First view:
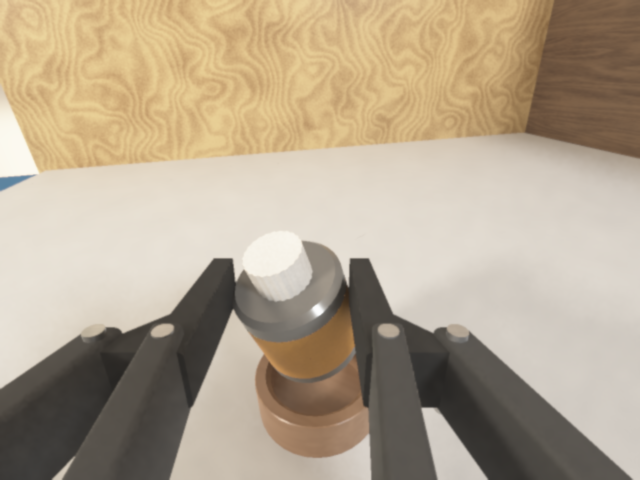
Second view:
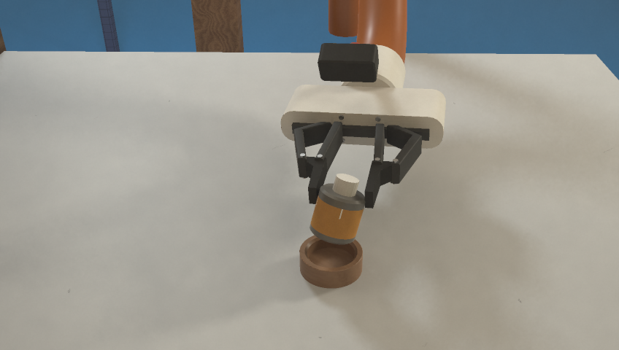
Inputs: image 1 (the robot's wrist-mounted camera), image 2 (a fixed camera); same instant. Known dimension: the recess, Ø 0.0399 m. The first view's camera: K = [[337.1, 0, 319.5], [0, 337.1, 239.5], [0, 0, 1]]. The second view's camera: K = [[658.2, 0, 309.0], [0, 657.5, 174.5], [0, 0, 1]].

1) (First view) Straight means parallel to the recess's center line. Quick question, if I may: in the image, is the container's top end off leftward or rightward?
It is off 13° leftward.
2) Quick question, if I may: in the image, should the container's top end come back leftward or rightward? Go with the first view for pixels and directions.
It should come back 13° rightward.
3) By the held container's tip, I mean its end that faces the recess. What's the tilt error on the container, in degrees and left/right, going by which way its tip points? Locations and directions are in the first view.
13° right
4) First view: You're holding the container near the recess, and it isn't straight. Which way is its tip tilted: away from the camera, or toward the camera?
away
